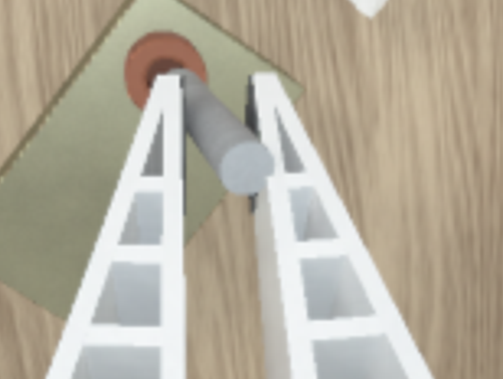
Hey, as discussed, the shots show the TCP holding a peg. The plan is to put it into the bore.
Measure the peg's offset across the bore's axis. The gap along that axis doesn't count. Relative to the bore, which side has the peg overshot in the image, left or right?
Right
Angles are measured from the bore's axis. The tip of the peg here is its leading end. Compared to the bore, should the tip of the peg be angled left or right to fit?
Right.
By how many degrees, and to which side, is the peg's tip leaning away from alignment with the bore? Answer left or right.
6 degrees, left
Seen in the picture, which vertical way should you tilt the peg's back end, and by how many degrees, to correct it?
Up, 2°
